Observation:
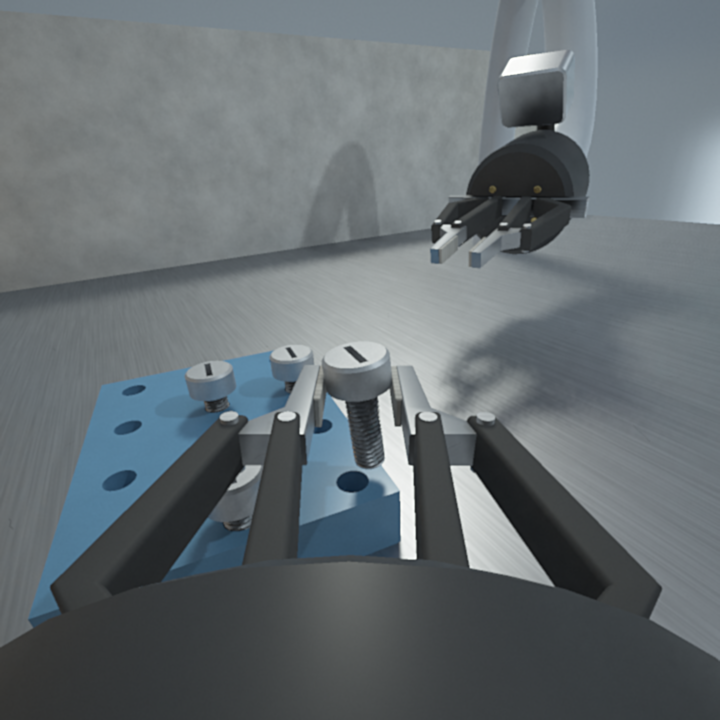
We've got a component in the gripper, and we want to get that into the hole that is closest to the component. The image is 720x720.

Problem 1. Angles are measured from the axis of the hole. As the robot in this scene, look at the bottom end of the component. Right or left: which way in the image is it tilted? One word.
right
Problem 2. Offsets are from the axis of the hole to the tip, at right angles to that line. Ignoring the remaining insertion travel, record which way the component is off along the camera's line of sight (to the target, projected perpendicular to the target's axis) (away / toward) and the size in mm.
Away, 2 mm
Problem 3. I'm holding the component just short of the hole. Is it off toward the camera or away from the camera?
It's off away from the camera.
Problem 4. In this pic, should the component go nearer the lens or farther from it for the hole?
Nearer
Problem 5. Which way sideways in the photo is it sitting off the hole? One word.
right
